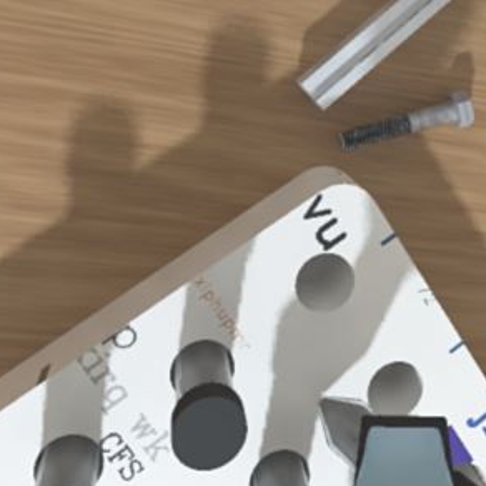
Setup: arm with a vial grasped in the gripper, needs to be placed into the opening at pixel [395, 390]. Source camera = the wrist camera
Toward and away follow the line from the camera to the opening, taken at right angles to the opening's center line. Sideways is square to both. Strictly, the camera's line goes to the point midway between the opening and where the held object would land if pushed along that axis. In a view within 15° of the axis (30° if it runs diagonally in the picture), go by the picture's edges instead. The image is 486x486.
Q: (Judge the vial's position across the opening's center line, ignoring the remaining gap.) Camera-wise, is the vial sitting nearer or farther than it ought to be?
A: nearer
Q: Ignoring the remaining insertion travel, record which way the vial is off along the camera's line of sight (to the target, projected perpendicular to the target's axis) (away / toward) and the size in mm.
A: Toward, 9.6 mm
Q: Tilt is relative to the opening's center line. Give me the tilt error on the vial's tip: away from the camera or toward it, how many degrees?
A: Toward the camera, 14°
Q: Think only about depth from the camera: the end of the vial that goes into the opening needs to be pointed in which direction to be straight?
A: Away from the camera
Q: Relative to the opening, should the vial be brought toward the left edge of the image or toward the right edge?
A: It should be brought toward the right edge.
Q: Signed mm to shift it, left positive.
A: -17.5 mm
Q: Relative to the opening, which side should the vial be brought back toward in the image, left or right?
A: Right
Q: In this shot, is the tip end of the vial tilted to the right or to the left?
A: It's tilted to the left.
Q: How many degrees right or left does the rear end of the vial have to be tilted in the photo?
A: 17° left.
